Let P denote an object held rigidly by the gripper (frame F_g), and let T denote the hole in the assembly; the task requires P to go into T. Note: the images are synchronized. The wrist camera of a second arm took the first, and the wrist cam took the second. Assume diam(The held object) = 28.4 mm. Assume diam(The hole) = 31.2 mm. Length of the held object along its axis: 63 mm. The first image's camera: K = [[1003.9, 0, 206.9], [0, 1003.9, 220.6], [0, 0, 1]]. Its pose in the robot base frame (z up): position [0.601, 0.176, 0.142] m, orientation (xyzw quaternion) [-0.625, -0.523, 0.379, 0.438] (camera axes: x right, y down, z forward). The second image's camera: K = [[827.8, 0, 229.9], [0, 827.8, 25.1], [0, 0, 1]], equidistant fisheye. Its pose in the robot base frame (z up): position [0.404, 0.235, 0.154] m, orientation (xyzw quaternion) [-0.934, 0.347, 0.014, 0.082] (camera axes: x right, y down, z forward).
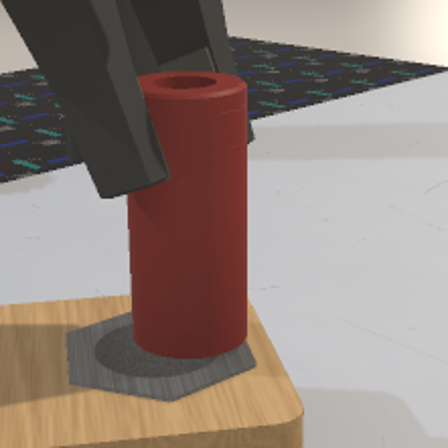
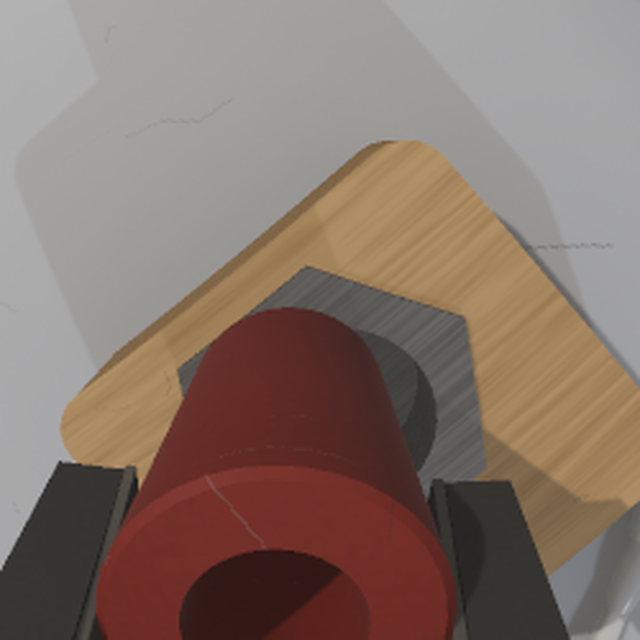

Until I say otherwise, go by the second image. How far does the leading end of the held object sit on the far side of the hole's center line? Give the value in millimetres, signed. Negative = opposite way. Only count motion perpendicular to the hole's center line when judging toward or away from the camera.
-5.4
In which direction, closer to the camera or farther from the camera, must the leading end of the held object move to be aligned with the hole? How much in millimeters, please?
5.4 mm farther
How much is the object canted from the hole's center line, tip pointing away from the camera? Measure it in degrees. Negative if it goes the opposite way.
0
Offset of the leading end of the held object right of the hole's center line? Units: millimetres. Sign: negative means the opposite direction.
-6.8
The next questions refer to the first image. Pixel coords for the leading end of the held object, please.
[190, 332]
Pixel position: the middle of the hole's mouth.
[157, 347]
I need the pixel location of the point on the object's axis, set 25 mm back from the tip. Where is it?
[188, 237]
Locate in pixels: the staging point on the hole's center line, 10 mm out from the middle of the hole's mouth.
[156, 310]
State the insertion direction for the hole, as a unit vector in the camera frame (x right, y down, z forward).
[0.02, 0.94, 0.33]
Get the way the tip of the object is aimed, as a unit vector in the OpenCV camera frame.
[0.02, 0.94, 0.33]
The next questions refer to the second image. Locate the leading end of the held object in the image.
[288, 398]
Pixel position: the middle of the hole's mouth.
[335, 424]
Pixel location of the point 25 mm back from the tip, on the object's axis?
[285, 459]
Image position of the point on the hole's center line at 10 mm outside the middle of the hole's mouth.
[337, 447]
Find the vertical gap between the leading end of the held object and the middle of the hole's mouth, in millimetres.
2.2
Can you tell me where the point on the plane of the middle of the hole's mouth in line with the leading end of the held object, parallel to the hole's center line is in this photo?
[288, 394]
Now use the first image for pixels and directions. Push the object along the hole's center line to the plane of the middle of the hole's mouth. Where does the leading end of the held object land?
[190, 340]
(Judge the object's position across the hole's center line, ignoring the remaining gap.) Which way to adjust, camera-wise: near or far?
Near.
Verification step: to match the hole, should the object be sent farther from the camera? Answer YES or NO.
NO
